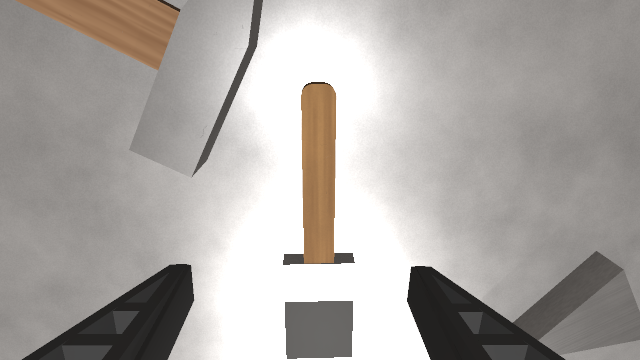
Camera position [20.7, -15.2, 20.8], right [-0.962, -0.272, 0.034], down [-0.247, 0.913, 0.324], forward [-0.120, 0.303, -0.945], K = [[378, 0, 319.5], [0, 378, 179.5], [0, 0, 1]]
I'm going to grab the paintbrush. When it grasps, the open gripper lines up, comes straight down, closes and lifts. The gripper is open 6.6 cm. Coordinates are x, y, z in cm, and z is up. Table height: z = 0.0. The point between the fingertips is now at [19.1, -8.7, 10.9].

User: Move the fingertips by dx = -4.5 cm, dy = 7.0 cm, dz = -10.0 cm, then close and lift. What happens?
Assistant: A finger hits the paintbrush on the way in.

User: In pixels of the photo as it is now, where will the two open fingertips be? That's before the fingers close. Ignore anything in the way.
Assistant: [291, 297] and [396, 297]

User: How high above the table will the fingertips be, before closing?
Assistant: 0.9 cm
